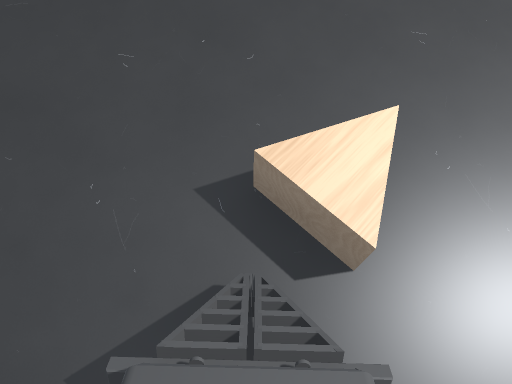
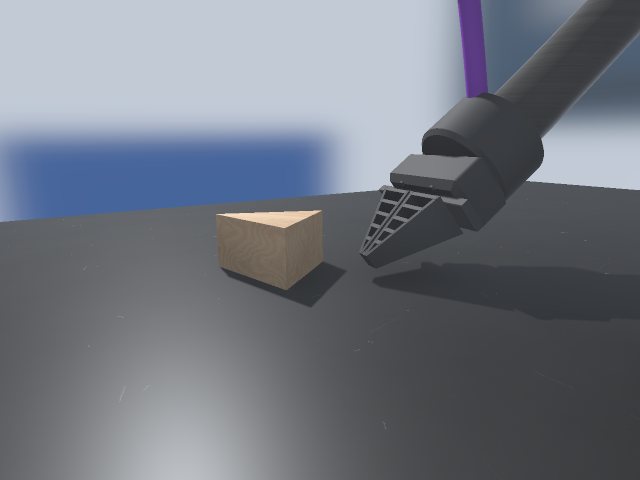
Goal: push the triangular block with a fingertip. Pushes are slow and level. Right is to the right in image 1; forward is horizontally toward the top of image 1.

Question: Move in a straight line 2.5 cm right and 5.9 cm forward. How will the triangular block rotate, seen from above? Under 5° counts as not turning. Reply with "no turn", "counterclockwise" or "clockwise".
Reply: clockwise
